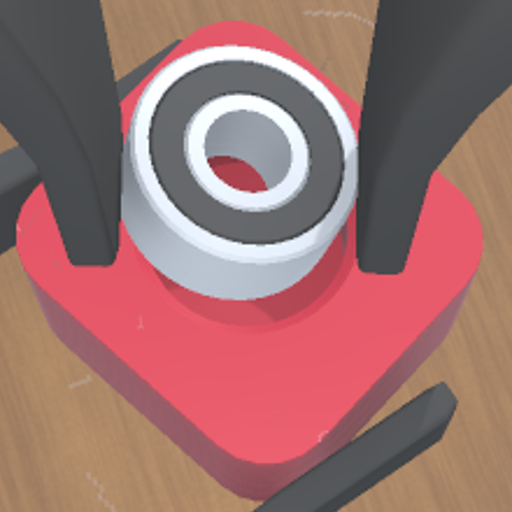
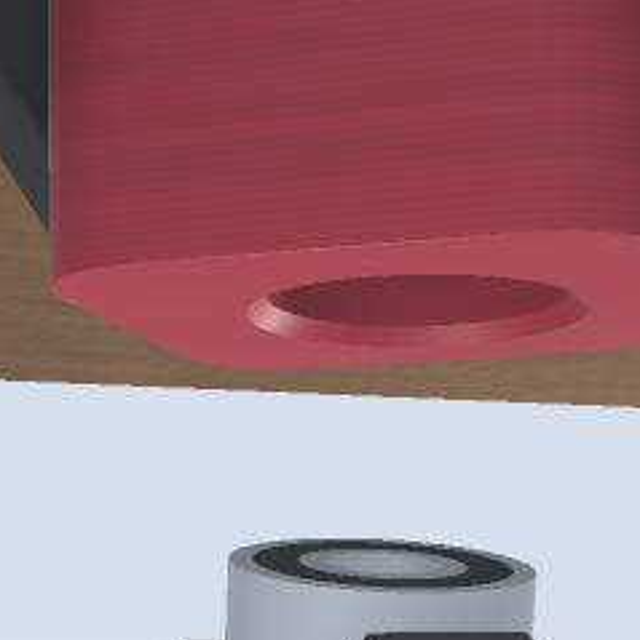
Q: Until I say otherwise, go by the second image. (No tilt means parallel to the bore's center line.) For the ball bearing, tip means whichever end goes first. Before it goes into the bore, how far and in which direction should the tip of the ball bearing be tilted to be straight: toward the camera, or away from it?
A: 13° away from the camera
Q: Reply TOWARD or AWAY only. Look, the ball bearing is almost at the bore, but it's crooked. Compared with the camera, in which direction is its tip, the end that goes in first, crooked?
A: TOWARD
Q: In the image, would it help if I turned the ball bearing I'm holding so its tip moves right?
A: No
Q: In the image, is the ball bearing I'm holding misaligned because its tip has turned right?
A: Yes
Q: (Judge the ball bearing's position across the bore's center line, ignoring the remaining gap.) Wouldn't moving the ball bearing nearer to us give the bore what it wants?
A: No
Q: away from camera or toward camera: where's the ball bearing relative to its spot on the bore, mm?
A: toward camera, 3 mm
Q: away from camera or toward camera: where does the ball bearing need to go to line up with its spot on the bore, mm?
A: away from camera, 3 mm
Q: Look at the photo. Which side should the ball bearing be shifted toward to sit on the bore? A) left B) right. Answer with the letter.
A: B
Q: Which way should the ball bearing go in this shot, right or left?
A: It should go right.
